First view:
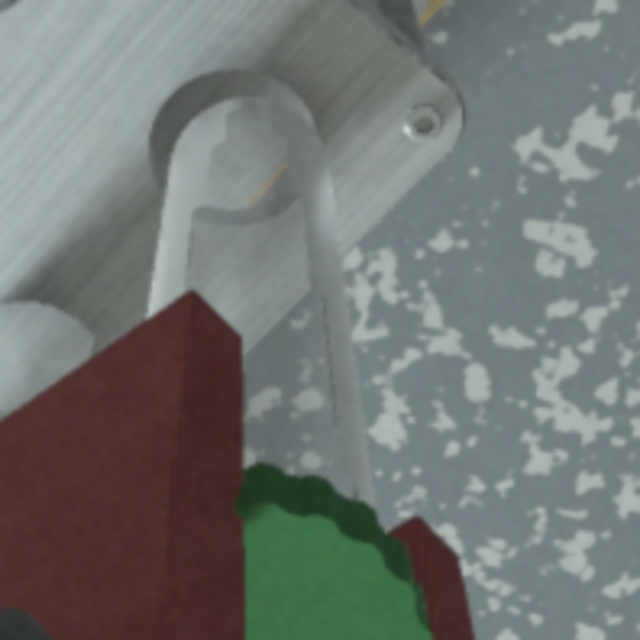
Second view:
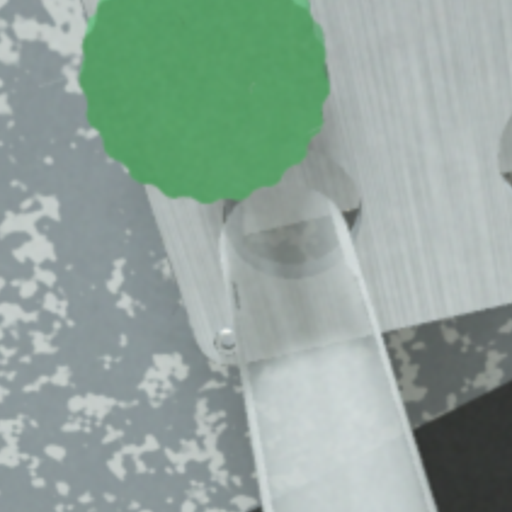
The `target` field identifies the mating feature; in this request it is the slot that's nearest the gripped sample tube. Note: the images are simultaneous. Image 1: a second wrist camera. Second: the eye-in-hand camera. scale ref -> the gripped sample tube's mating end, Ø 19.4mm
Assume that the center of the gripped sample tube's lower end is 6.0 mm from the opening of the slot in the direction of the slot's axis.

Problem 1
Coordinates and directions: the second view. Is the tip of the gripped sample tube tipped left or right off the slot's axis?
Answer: left
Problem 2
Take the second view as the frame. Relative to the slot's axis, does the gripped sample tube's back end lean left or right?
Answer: right
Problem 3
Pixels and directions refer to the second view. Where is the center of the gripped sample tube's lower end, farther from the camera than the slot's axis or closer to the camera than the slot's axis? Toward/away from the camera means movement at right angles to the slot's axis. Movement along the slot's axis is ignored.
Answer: farther
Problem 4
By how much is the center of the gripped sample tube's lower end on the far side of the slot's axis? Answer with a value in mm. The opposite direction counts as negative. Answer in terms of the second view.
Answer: 1.3
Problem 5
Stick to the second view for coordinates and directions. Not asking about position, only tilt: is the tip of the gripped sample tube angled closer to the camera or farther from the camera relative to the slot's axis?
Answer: closer
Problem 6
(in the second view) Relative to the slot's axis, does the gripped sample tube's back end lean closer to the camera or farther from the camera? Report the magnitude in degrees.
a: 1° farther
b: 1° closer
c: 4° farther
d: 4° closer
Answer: c
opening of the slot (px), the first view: (233, 149)
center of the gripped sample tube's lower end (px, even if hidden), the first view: (249, 172)
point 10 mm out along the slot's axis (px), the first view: (232, 181)
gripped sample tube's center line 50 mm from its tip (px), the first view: (247, 323)
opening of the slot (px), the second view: (292, 215)
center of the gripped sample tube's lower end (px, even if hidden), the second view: (283, 241)
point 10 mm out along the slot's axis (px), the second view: (294, 244)
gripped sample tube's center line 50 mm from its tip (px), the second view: (332, 443)
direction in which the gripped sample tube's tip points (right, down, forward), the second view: [-0.14, -0.68, 0.72]
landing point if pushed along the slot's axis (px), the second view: (282, 224)
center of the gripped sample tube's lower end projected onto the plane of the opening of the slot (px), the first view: (249, 153)
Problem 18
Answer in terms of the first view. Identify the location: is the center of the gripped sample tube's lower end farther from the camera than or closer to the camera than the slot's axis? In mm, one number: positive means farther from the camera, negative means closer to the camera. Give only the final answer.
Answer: 0.5
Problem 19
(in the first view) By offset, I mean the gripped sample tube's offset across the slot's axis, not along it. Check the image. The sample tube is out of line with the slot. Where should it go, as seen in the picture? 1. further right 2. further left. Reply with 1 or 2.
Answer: 2
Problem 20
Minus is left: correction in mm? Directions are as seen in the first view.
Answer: -2.0 mm
